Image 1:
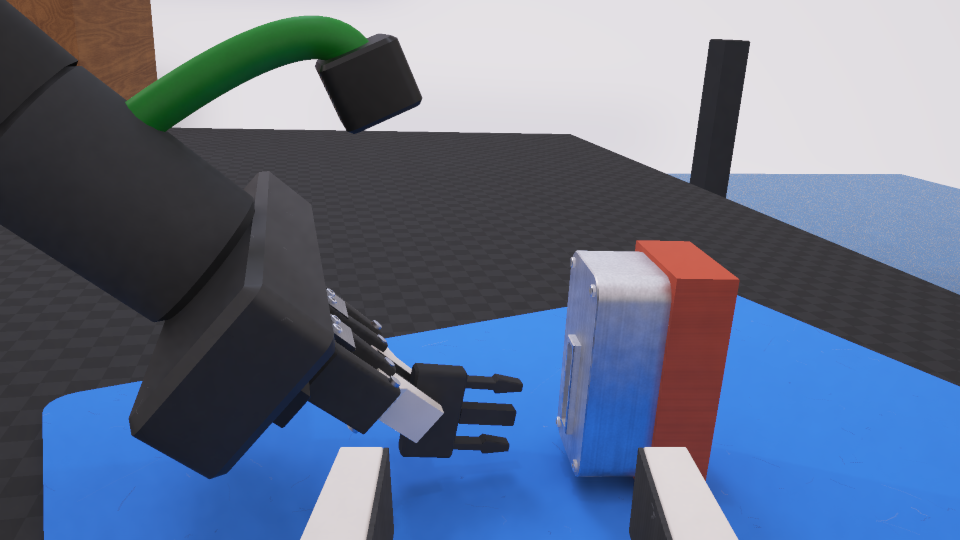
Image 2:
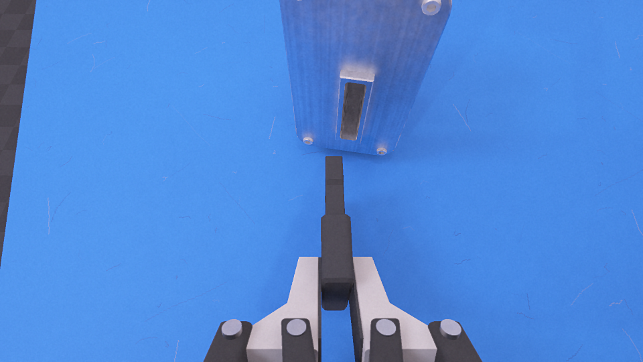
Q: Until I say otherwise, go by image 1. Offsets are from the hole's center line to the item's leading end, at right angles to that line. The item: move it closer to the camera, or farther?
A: Closer

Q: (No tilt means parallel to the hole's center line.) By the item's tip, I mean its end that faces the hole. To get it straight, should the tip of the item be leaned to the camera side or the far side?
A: Lean it 12° to the camera side.

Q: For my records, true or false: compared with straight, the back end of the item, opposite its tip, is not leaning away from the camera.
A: True

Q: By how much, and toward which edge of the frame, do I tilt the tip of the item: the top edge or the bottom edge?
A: 3° toward the top edge

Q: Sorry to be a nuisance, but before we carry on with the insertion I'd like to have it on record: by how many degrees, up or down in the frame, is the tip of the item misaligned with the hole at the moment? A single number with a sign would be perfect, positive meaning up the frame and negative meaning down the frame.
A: -3°

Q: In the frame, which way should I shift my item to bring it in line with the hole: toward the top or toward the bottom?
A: top

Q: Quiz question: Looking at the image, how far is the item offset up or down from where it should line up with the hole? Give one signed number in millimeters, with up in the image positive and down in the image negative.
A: -12 mm

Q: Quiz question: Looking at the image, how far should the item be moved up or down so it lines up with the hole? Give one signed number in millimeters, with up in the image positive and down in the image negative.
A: +12 mm
